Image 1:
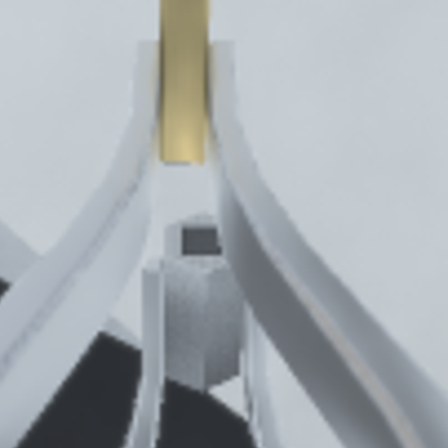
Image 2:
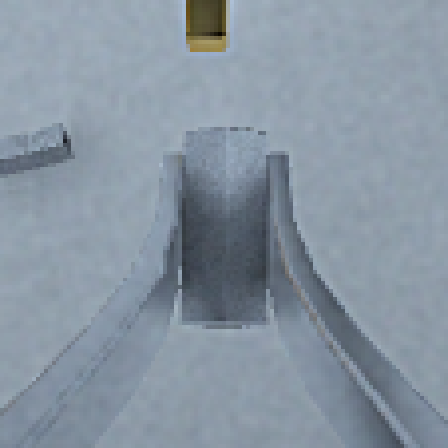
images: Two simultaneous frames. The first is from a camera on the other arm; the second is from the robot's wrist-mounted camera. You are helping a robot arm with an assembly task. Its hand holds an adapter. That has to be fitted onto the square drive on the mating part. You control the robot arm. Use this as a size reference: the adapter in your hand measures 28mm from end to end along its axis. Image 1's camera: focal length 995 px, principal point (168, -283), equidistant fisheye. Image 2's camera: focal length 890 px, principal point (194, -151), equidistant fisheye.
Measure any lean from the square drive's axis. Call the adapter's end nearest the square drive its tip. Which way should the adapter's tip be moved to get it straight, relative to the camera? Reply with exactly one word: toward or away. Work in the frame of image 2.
away

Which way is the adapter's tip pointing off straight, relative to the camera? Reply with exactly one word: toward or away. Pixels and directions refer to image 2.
toward

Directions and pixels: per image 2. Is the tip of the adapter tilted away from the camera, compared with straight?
No

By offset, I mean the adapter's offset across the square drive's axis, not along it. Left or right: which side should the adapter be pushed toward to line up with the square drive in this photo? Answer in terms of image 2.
left

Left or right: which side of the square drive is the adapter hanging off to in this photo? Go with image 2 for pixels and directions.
right

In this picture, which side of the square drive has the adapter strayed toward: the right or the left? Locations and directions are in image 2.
It has strayed toward the right.
